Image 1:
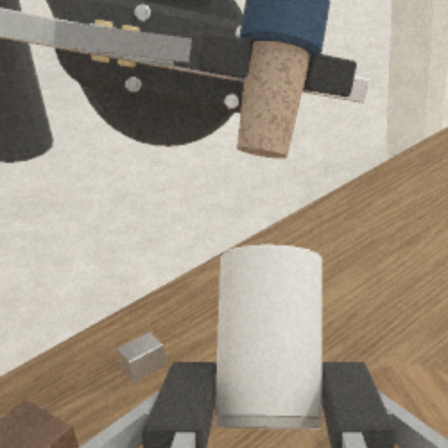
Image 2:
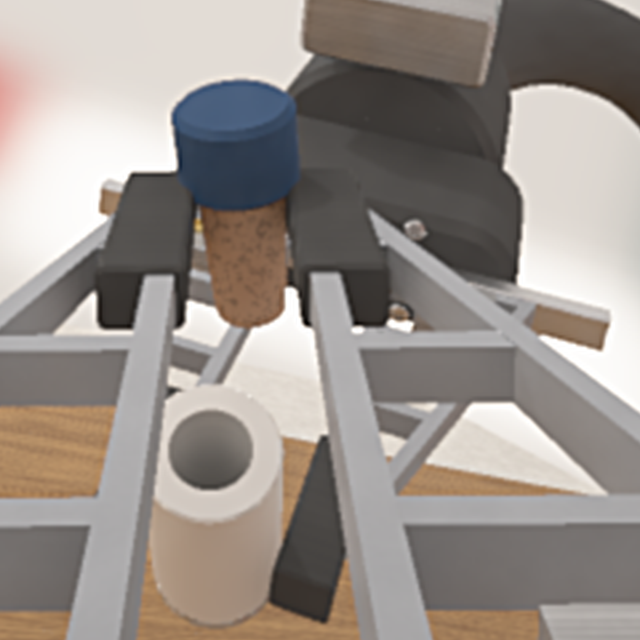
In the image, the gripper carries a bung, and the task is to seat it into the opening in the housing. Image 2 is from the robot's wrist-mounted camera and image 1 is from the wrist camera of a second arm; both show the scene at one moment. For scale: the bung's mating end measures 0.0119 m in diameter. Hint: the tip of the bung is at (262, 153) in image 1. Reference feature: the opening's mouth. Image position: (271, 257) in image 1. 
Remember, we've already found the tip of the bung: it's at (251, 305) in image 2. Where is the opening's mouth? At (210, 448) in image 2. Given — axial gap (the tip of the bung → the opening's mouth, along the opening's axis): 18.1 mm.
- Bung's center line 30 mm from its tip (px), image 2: (233, 120)
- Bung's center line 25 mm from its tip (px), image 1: (283, 29)
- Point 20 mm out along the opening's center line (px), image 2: (206, 369)
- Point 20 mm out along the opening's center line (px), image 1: (272, 168)
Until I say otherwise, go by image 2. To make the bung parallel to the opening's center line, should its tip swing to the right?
No
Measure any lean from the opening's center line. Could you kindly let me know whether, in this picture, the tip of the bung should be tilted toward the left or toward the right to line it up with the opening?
The tip should be tilted toward the left.
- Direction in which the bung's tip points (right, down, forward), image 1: [-0.17, 0.99, -0.01]
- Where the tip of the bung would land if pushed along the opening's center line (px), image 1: (260, 240)
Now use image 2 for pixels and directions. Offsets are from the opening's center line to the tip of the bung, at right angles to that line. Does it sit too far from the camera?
Yes.
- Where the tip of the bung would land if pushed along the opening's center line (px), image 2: (251, 377)
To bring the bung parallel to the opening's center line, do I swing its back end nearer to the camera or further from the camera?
Nearer
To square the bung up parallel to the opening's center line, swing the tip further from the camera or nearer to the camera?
Further
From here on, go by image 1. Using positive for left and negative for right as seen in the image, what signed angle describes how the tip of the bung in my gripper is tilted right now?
9°
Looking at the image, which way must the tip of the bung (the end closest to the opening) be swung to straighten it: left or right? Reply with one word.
right
